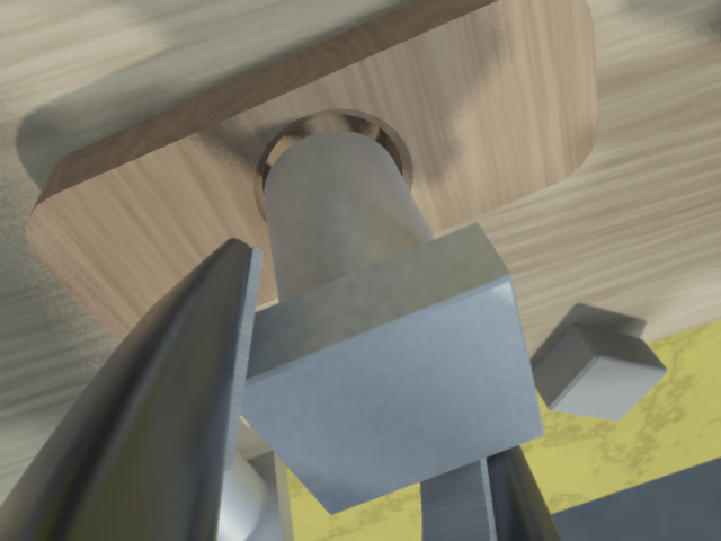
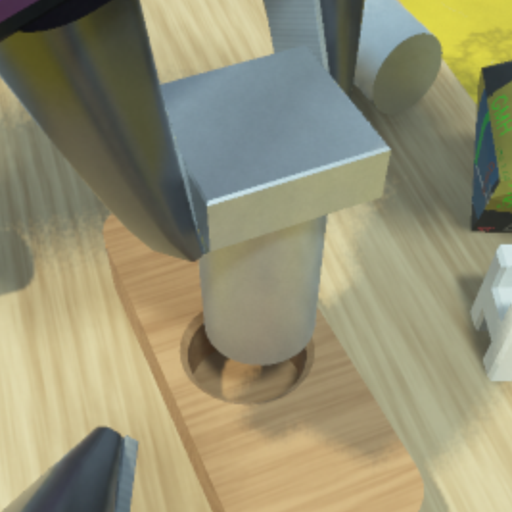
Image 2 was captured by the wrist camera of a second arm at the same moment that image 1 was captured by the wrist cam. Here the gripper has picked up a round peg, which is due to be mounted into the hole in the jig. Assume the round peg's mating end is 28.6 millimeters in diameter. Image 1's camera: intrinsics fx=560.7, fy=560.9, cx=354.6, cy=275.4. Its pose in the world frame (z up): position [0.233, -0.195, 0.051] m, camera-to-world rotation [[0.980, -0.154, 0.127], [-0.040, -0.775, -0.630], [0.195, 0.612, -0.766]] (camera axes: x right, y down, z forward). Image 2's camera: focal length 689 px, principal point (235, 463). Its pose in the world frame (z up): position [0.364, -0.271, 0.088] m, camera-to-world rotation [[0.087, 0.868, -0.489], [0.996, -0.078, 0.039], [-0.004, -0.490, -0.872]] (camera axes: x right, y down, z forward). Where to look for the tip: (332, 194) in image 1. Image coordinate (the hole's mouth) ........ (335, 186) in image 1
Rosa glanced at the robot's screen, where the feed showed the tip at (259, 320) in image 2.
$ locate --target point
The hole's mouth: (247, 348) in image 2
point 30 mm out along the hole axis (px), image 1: (363, 266)
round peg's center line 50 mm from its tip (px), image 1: (392, 378)
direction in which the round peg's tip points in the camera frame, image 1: [-0.20, -0.63, 0.75]
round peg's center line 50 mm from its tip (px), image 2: (260, 149)
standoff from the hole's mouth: 8.8 mm
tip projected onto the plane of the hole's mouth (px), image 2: (258, 342)
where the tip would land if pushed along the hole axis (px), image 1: (326, 174)
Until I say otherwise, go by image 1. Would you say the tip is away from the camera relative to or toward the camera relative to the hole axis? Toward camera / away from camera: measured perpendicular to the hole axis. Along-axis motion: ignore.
toward
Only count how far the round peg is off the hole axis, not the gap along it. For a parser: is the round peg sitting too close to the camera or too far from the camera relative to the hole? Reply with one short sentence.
It is too close to the camera.
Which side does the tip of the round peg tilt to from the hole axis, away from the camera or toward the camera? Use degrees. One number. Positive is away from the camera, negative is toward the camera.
-1
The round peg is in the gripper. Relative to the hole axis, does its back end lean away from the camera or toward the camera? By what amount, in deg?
away, 1 degree
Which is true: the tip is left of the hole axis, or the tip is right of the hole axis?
left
